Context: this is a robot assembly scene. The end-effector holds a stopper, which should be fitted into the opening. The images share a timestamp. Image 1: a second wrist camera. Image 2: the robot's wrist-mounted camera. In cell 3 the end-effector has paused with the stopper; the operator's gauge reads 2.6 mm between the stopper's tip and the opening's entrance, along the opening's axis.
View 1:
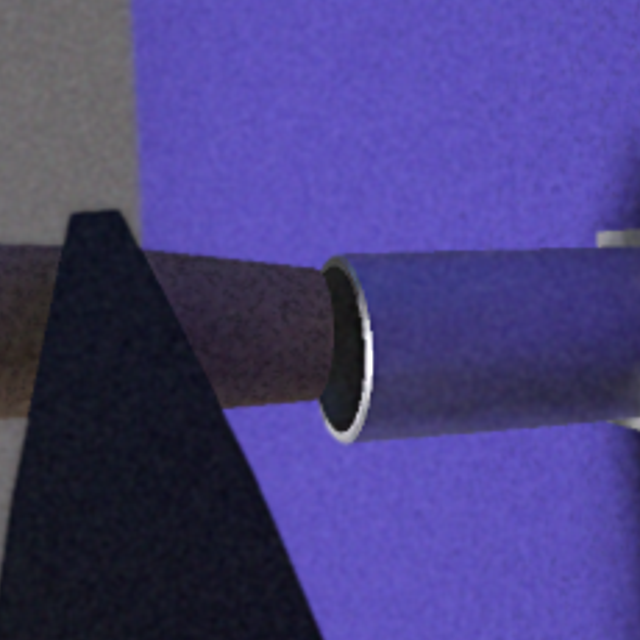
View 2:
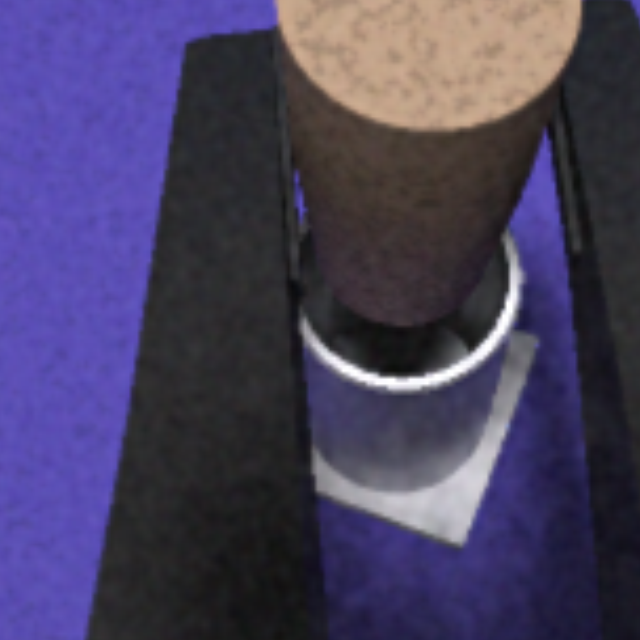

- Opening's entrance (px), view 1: [336, 349]
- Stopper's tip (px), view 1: [312, 334]
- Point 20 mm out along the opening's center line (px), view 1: [162, 358]
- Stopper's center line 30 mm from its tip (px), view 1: [45, 331]
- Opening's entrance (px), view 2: [402, 274]
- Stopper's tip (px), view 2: [402, 243]
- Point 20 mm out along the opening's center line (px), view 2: [406, 186]
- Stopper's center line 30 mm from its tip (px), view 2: [421, 70]
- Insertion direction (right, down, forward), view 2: [0.08, 0.43, 0.90]
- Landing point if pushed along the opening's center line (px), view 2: [401, 253]
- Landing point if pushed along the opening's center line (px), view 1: [333, 333]
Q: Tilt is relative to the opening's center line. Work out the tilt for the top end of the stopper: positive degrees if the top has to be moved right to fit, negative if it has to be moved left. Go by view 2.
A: -2°
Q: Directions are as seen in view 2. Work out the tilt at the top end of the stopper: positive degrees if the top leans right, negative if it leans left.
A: +2°
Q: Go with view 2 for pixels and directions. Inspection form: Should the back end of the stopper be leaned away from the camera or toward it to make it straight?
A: The back end should be leaned 3° toward the camera.
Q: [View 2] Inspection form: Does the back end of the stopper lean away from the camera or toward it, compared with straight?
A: The back end leans 3° away from the camera.
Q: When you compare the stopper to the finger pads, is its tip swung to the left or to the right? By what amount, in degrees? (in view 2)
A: Left, 3 deg
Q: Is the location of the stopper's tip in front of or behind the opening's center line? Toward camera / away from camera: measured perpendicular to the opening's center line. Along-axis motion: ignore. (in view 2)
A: Behind
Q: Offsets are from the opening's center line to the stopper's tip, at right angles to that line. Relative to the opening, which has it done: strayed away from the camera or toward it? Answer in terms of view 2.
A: away
